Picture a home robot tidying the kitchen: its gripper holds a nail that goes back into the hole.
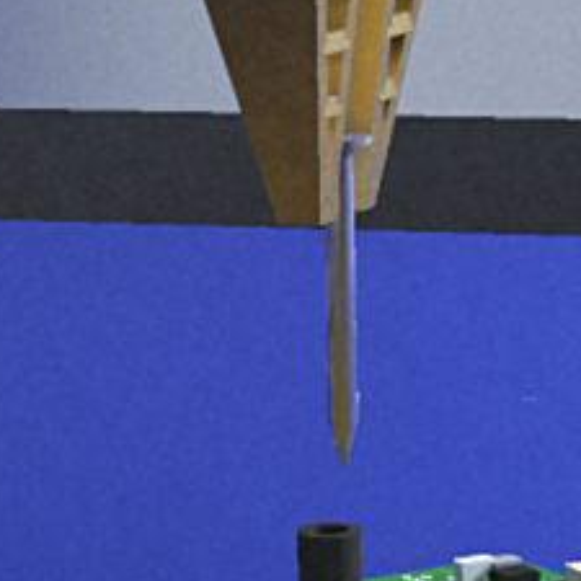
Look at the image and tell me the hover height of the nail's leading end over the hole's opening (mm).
7 mm

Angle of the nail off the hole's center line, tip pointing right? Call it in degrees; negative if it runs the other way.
-1

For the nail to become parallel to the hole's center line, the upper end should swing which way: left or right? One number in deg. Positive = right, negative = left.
-1

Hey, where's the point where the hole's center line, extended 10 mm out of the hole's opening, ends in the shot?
(326, 457)

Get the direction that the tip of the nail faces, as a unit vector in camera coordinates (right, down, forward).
[0.02, 1.00, 0.05]

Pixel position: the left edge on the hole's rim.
(308, 530)

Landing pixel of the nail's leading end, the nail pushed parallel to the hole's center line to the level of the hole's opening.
(345, 517)

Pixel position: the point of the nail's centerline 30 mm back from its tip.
(339, 250)

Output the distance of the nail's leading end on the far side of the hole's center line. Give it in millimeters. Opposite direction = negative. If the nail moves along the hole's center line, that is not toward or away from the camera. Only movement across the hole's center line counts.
+6

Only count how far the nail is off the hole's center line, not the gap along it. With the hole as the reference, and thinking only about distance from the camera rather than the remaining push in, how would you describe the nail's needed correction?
Closer to the camera

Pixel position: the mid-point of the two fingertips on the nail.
(326, 214)

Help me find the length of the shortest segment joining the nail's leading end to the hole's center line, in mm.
7 mm
